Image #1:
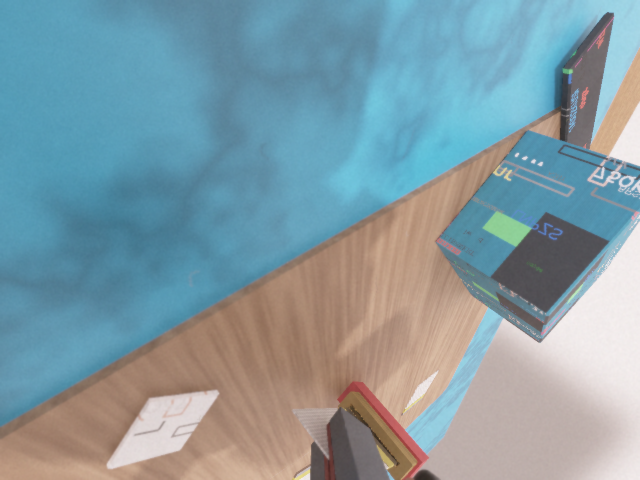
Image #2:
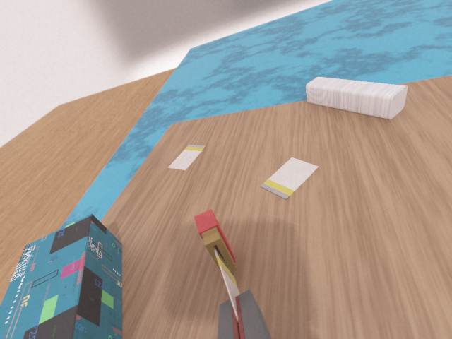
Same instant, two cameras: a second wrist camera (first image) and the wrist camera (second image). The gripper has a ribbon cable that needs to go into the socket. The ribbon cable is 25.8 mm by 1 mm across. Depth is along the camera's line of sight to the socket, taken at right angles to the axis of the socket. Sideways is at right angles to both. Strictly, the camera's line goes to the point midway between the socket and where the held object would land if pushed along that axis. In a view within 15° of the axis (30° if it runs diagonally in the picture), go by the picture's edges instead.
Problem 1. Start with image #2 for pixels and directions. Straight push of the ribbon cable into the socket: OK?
No. Roll the ribbon cable 4° clockwise, as seen from its rear end. Then slide it straight in.

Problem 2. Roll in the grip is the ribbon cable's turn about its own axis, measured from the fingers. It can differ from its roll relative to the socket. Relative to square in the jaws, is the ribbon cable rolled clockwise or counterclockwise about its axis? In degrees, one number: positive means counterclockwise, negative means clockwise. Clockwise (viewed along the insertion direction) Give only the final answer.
0
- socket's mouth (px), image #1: (372, 433)
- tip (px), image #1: (370, 434)
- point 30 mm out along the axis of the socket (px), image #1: (340, 441)
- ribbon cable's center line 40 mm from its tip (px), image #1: (321, 444)
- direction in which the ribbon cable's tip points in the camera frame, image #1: [0.49, 0.37, 0.79]
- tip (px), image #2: (223, 261)
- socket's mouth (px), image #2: (222, 258)
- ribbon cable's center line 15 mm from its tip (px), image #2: (232, 287)
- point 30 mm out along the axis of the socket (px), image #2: (241, 314)
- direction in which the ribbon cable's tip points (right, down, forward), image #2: [-0.28, -0.55, 0.79]
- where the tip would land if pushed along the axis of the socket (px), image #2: (222, 258)
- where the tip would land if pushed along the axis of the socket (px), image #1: (371, 433)
